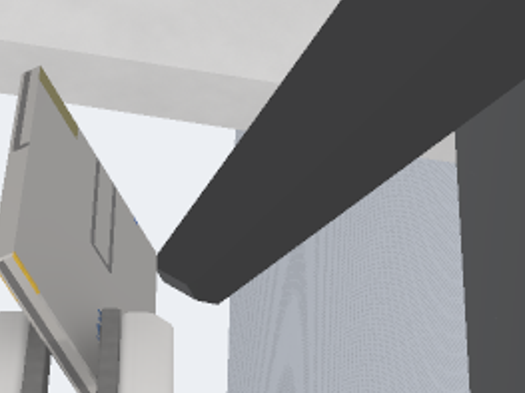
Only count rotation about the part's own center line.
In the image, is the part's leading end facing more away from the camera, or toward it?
Away
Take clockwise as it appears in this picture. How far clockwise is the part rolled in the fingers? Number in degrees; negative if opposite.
-27
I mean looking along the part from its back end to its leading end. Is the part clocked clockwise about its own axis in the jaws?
No
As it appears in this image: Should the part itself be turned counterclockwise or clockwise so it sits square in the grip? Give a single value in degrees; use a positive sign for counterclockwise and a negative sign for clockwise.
-27
